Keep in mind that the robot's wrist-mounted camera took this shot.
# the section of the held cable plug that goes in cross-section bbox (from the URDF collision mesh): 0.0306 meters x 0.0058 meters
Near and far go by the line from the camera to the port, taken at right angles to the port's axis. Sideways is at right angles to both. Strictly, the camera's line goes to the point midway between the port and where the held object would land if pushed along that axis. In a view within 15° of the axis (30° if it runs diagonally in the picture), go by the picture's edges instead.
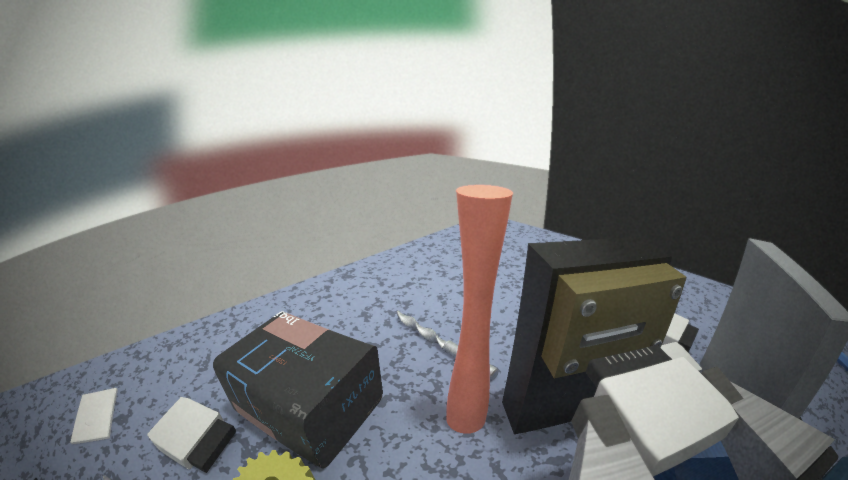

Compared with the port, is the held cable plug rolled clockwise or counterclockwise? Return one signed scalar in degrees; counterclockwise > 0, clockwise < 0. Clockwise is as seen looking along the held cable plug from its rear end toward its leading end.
-1
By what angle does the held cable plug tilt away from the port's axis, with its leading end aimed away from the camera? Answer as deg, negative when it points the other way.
3
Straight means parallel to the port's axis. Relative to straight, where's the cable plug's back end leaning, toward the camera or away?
It's leaning toward the camera.
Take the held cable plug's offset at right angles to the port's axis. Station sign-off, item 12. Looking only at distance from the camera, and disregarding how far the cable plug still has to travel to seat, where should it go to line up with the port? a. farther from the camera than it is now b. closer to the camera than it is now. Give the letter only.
a
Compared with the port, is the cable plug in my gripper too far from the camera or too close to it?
It's too close to the camera.
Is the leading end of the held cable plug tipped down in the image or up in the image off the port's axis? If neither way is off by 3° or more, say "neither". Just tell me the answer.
neither
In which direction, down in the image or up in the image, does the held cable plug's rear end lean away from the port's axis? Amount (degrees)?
Up, 1°
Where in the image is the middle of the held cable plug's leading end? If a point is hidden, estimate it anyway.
(624, 358)
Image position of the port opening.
(614, 334)
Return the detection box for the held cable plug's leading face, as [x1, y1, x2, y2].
[584, 343, 658, 373]
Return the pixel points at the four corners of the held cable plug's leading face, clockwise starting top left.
(589, 359), (658, 343), (653, 357), (584, 373)
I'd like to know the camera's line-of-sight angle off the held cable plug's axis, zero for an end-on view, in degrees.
55°
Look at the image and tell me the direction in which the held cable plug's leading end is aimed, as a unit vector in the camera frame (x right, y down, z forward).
[-0.07, -0.32, 0.95]
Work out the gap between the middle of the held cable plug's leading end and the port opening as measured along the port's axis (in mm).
13.0 mm
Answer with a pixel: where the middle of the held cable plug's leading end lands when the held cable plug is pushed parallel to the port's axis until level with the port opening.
(605, 336)
